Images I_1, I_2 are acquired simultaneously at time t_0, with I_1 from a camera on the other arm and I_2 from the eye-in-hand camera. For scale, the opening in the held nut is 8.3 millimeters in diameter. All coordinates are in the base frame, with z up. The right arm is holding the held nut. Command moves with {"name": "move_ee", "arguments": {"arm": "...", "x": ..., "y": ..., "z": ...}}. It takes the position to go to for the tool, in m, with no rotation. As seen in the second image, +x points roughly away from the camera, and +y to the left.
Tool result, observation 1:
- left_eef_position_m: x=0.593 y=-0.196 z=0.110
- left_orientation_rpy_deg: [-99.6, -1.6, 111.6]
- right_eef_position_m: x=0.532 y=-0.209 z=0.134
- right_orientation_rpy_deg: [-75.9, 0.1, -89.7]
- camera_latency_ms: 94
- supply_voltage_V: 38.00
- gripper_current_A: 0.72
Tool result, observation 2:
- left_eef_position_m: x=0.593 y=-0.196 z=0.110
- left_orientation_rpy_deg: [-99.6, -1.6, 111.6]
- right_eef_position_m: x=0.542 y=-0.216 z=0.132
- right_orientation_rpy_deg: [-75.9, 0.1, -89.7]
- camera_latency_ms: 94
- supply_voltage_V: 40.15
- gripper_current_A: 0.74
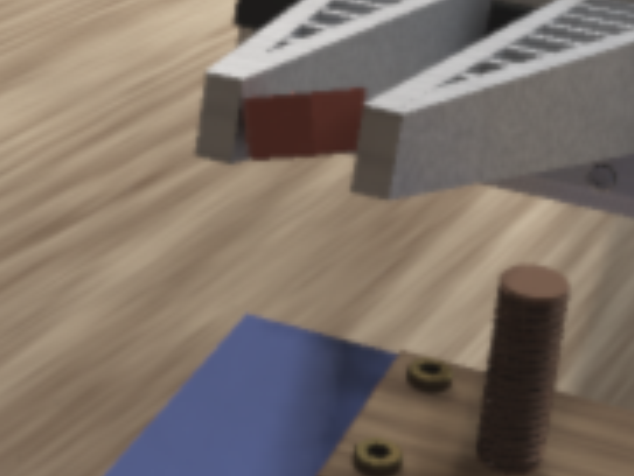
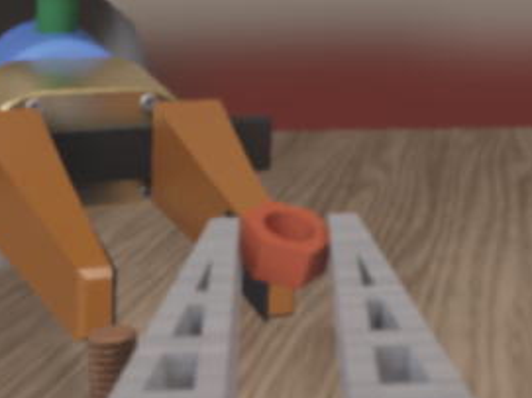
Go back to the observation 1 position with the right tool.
{"name": "move_ee", "arguments": {"arm": "right", "x": 0.532, "y": -0.209, "z": 0.134}}

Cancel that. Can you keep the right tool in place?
{"name": "move_ee", "arguments": {"arm": "right", "x": 0.542, "y": -0.216, "z": 0.132}}

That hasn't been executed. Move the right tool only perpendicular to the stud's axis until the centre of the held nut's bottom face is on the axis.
{"name": "move_ee", "arguments": {"arm": "right", "x": 0.540, "y": -0.190, "z": 0.132}}
